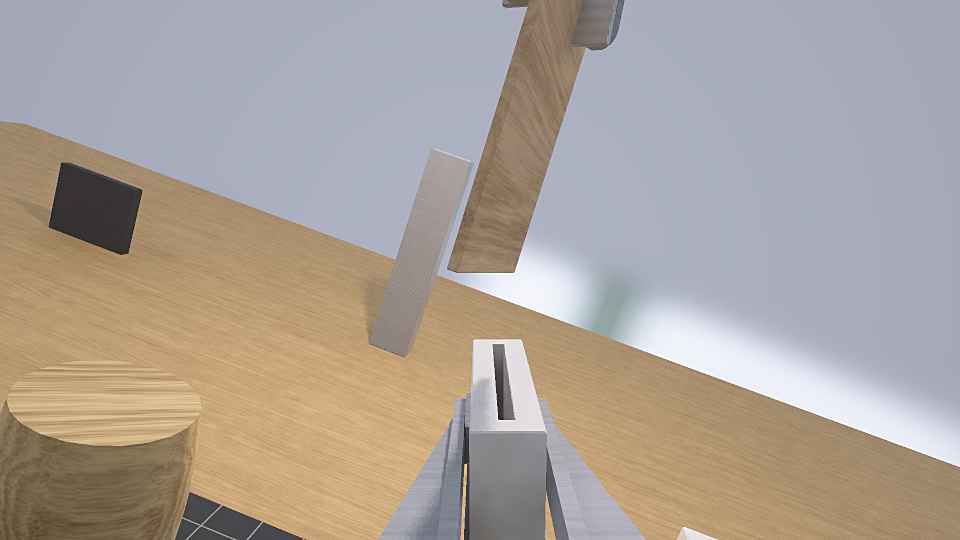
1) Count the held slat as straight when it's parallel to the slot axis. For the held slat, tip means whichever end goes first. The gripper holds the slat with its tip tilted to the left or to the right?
The tip is tilted to the left.

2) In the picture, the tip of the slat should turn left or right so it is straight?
right

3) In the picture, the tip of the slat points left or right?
left

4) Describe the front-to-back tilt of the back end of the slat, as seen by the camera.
Leaning away from the camera

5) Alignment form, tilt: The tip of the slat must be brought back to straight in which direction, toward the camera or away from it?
The tip must be brought back 4° away from the camera.

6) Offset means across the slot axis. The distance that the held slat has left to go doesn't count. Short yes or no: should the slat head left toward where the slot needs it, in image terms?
No
